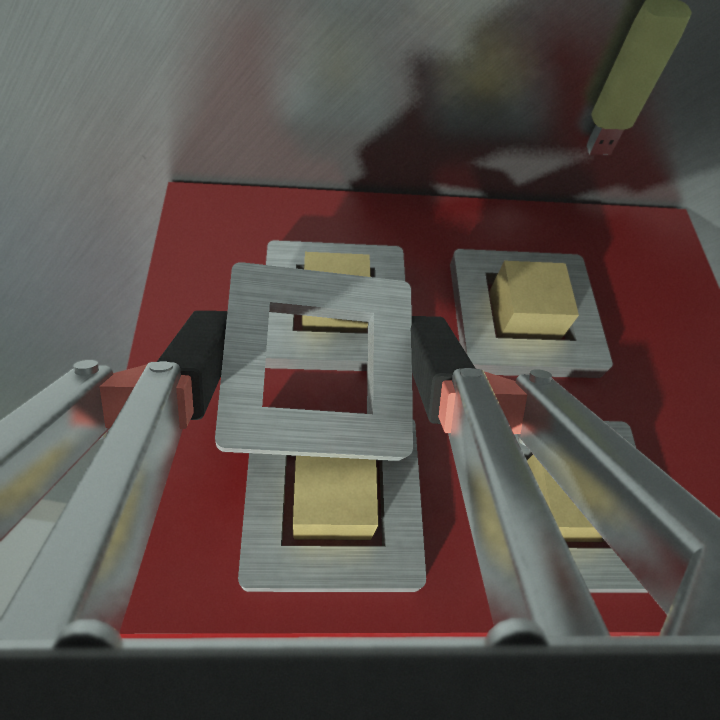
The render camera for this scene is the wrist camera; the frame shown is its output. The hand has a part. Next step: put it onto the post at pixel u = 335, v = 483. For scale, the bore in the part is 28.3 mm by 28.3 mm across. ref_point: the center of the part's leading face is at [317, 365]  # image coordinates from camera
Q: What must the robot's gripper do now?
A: Swing the part's tail end 8.2° left and 11.6° to the far side, pivoting on its leading end. Move the part 8.0 mm right and 28.3 mm to the near side. Then slide it straight on.
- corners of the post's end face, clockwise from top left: [296, 443], [375, 445], [378, 525], [292, 524]
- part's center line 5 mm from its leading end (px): [319, 359]
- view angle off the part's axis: 18.9°
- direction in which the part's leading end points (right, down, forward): [-0.20, 0.30, 0.93]
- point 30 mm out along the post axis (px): [343, 441]
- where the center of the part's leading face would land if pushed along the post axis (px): [316, 386]
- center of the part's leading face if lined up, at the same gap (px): [338, 467]
